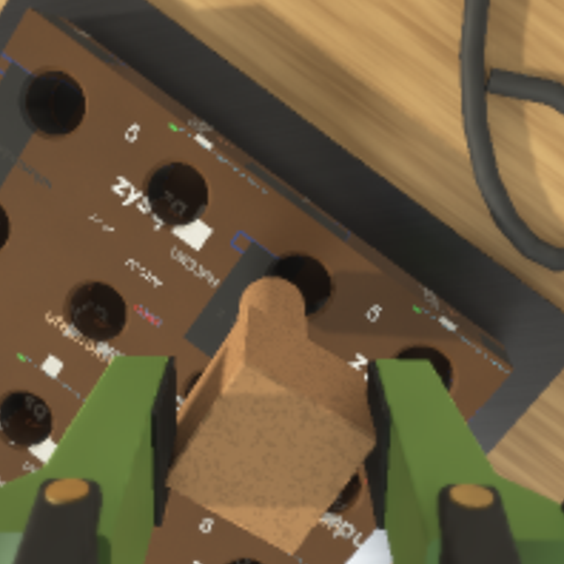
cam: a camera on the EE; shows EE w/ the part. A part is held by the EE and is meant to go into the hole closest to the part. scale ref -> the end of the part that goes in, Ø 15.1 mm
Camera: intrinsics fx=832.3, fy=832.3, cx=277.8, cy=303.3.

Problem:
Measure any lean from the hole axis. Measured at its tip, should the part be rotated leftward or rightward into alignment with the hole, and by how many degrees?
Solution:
Rightward, 9°

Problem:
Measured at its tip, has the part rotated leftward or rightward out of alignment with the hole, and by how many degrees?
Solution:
Leftward, 9°

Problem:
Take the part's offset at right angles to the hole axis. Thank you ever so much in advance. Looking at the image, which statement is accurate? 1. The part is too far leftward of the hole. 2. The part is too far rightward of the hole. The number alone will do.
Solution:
1

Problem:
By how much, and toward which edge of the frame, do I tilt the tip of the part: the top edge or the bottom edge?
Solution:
6° toward the bottom edge

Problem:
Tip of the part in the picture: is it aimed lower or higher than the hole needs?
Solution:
higher

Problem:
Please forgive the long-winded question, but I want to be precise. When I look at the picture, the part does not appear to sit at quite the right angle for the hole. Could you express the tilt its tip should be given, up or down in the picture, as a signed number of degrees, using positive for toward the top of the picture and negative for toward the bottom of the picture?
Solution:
-6°

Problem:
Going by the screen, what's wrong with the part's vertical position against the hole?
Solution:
It's low

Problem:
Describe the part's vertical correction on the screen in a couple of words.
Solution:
Move it up

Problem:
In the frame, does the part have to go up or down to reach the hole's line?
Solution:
It has to go up in the frame.
